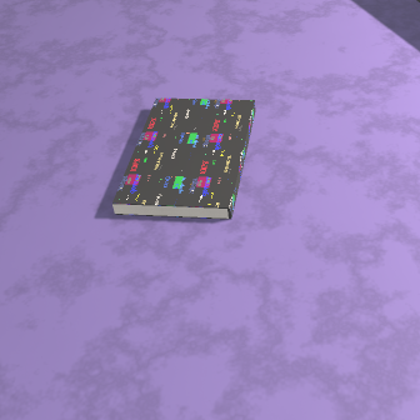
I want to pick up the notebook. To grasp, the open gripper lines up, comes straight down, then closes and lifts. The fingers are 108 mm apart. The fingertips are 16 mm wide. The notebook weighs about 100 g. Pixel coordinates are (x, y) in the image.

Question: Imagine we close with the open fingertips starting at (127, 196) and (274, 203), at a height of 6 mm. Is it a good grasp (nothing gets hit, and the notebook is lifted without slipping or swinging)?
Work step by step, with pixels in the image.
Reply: Way in: a finger hits the notebook at (120, 198).
Answer: No
